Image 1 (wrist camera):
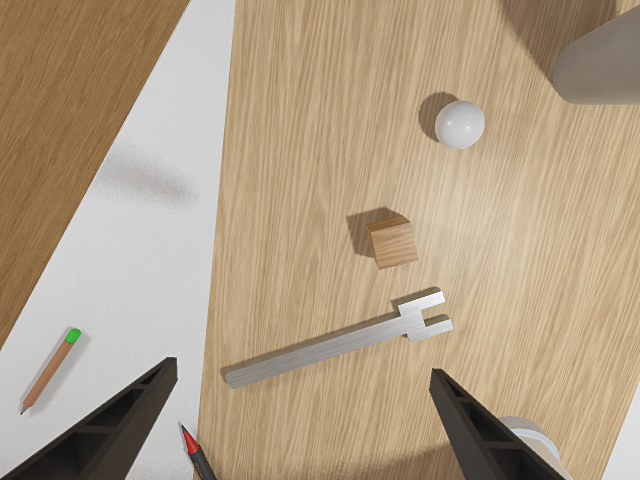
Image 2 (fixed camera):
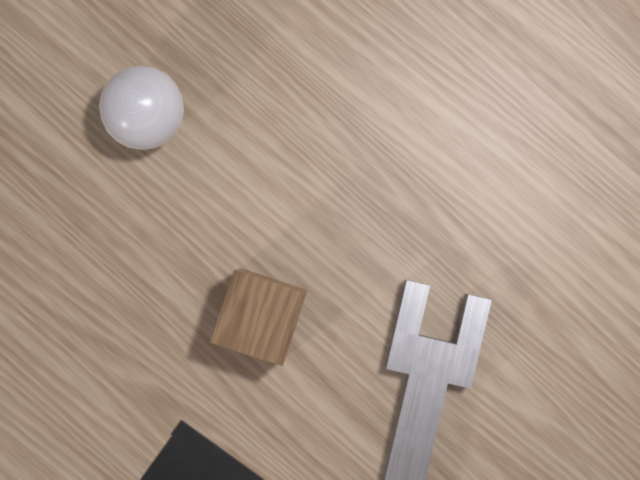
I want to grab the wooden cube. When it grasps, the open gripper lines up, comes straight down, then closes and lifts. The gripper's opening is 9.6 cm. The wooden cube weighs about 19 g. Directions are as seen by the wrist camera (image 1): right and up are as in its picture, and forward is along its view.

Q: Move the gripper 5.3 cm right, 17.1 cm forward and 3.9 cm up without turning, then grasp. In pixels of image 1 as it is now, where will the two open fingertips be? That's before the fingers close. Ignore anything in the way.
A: [319, 251] and [436, 257]

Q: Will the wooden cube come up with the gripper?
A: Yes.

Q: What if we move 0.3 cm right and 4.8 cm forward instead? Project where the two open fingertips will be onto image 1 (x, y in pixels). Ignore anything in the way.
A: [219, 337] and [410, 345]

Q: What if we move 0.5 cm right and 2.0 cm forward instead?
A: [206, 353] and [429, 363]

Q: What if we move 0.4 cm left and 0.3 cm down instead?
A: [167, 377] and [421, 387]

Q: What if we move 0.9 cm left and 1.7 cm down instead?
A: [153, 413] and [406, 423]

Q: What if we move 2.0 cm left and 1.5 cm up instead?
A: [124, 328] and [378, 339]

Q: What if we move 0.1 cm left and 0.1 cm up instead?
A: [174, 366] and [427, 377]

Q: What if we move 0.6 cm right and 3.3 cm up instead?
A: [194, 280] and [446, 292]
